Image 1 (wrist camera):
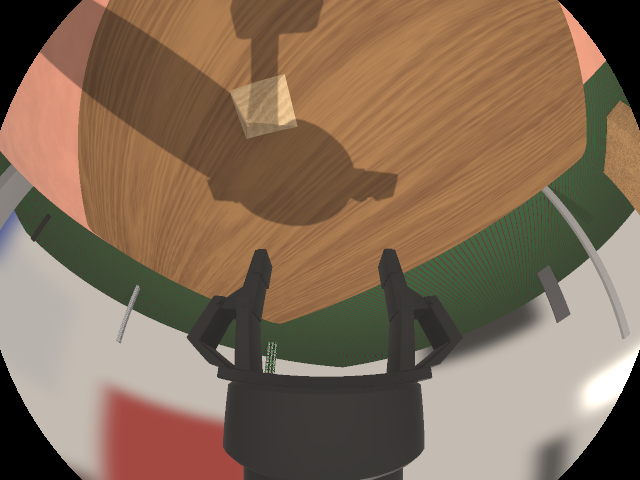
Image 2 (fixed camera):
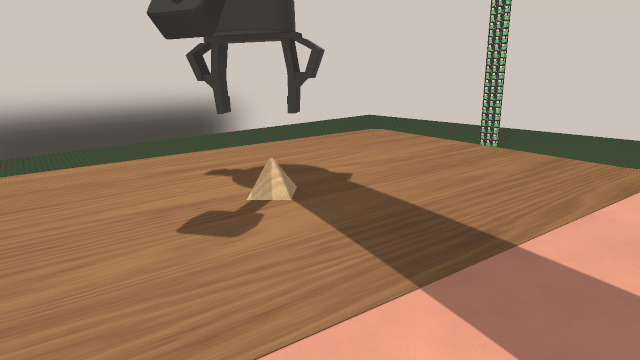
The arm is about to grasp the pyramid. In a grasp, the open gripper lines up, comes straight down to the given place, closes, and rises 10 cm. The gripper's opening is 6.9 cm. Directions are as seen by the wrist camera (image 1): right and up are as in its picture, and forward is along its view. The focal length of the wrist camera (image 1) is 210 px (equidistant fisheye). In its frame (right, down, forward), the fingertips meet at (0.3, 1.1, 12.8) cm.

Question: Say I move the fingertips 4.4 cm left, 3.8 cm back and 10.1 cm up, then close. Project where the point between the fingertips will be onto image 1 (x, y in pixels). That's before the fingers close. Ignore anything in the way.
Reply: (246, 80)

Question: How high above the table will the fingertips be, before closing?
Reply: 1.2 cm

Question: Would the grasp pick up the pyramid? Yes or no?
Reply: No

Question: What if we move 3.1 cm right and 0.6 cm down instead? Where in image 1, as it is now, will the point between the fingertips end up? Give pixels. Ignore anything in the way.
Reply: (374, 268)

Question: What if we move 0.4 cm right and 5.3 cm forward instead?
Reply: (328, 253)
